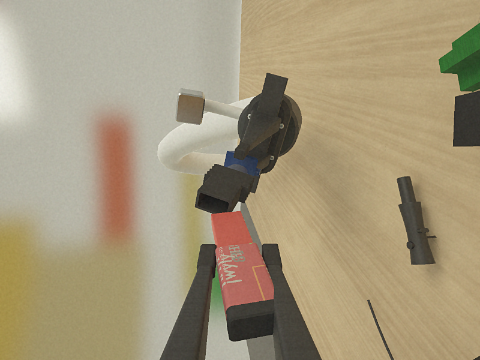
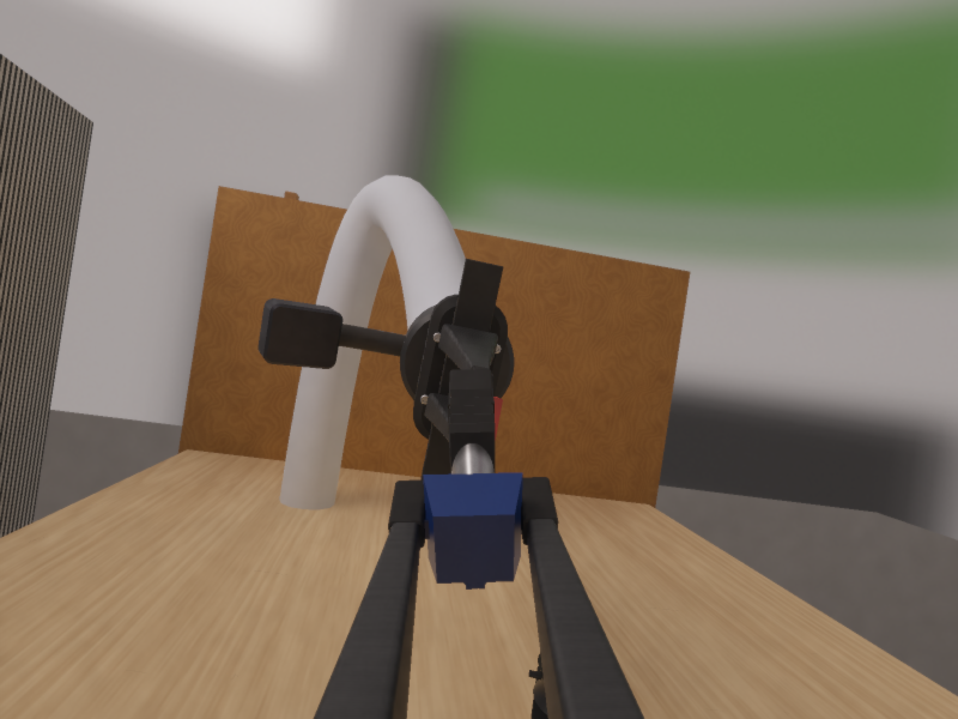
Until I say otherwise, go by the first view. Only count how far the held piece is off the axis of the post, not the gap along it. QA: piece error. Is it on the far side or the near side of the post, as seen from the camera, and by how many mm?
Near side, 7.8 mm
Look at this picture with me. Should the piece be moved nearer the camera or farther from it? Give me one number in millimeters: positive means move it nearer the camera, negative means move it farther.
-7.8 mm
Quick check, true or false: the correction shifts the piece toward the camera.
False
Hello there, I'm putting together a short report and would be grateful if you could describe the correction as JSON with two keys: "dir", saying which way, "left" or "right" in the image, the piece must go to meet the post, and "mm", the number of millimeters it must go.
{"dir": "right", "mm": 5.1}
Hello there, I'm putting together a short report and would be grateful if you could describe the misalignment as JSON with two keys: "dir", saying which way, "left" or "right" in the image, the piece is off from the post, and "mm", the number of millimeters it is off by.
{"dir": "left", "mm": 5.1}
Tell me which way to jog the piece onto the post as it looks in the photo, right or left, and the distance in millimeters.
Right, 5.1 millimeters
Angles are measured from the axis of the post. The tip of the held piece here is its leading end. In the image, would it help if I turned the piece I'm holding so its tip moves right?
Yes
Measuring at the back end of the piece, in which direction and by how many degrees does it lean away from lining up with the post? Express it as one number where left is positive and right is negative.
-26°
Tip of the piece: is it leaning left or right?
Left.
